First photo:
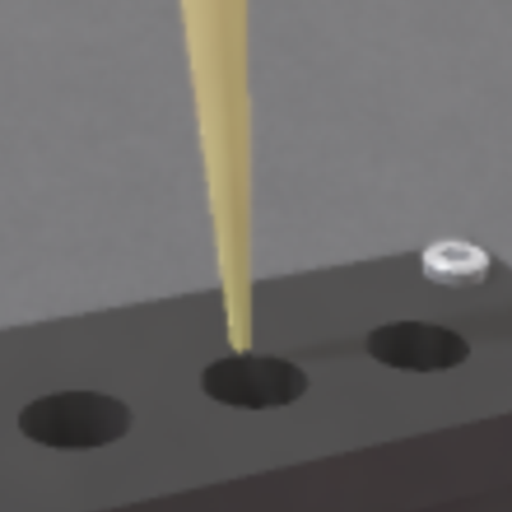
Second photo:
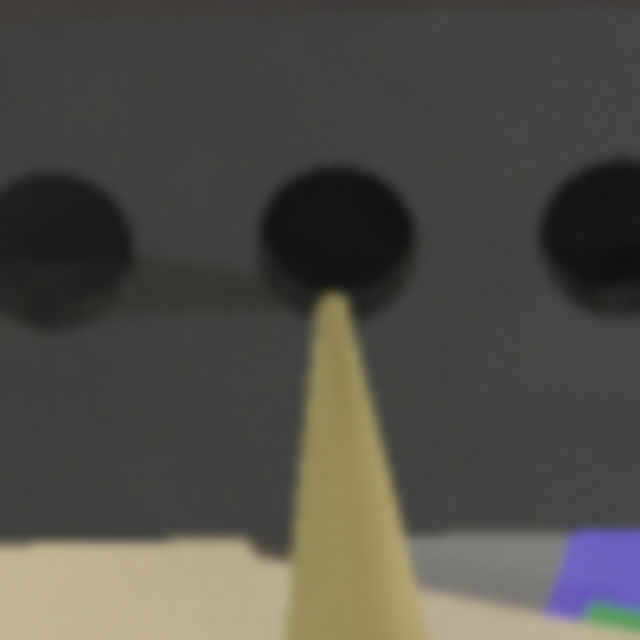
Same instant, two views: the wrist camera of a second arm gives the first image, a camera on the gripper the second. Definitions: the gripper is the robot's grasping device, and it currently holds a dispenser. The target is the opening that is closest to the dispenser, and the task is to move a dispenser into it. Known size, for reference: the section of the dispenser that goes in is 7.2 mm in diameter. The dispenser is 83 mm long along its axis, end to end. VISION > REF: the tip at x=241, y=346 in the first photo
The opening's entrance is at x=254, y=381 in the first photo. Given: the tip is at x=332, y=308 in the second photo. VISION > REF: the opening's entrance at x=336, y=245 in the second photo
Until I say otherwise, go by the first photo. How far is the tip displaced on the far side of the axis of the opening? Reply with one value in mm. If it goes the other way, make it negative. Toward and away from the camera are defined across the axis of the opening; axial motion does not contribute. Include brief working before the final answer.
The first photo: tip at x=241, y=346, opening at x=254, y=381
The second photo: tip at x=332, y=308, opening at x=336, y=245
Let g be the gap along the axis, d the offset away from the first photo's camera, and s the offset to the right in the first photo
s ≈ -1.1 mm
In the first photo it looks 2.8 mm out along the axis: 0.87 g + 0.49 d = 2.8
In the second photo it looks 3.4 mm out along the axis: 0.23 g + 0.91 d - 0.36 s = 3.4
Solving: g = 1.6 mm, d = 2.9 mm
Final answer: 2.9
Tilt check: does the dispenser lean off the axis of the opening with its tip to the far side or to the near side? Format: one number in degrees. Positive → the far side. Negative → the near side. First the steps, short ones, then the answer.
If it were straight, the dispenser would be seen about 62° from end-on
It's seen about 68° from end-on
Its tail end leans 68 - 62 = 6° to the far side, so its tip points to the near side
Final answer: -6
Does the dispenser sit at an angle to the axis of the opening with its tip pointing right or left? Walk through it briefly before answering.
Tip at x=241, y=346
20 mm back along its center line: x=222, y=106
If it were straight, that would be at x=246, y=114
The difference has a component of 24.2 px left
At about 13.06 px/mm, that's 24.2 / 13.06 = 1.9 mm
Its tail end leans asin(1.9 / 20) = 5° that way, so its tip points right
Final answer: Right
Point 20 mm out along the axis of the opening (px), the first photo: x=260, y=148
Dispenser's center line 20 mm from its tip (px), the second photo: x=342, y=459
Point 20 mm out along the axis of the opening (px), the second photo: x=330, y=338
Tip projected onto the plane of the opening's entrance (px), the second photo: x=332, y=301
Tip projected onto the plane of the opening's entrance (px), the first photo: x=240, y=363
